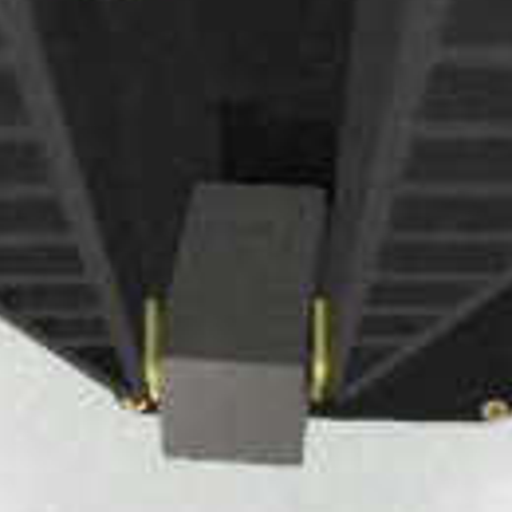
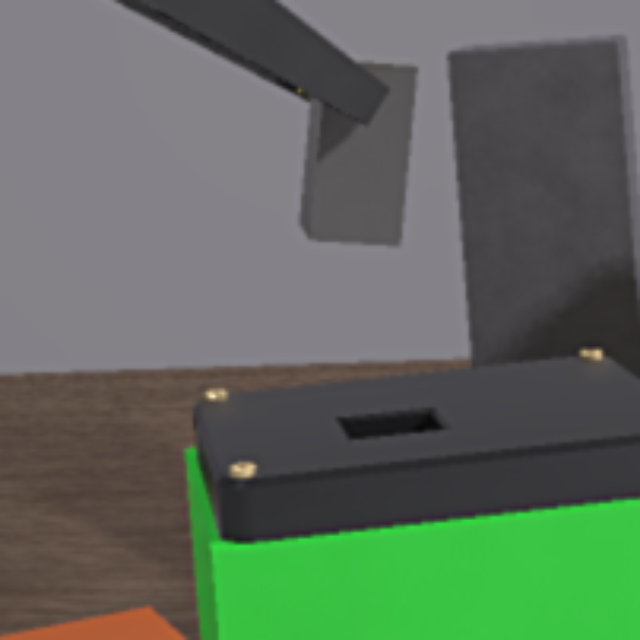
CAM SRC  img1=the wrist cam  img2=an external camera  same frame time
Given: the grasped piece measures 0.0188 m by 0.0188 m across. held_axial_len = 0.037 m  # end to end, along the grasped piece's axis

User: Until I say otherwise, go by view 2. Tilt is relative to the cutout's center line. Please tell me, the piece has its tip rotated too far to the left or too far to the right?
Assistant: Too far to the left.
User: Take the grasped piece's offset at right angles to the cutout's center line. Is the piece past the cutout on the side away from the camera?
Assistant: No
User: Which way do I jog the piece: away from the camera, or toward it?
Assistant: away
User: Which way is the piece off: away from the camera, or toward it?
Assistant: toward
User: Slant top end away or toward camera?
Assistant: away
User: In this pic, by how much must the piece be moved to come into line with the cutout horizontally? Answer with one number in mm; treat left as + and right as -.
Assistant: -6 mm
